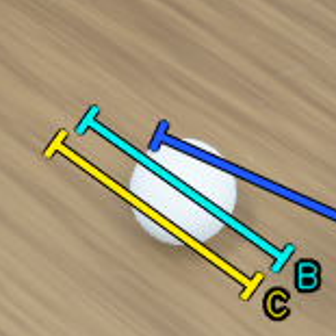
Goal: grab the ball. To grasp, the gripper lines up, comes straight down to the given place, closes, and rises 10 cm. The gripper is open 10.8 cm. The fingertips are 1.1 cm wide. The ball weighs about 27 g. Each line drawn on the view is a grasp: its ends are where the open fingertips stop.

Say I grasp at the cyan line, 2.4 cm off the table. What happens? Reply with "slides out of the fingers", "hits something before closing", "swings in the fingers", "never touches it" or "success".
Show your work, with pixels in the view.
Open fingertips: (87, 120) and (282, 258)
Way in: clear.
The fingers overlap it by 2.0 cm from their tips.
Width at the pads: 4.3 cm
Once gripped, the pads press on it about 10° from head-on.
Weight: about 27 g
Center of mass: (182, 192), 0.1 cm horizontally from the middle of where it's gripped
The pads can hold that.
Answer: success
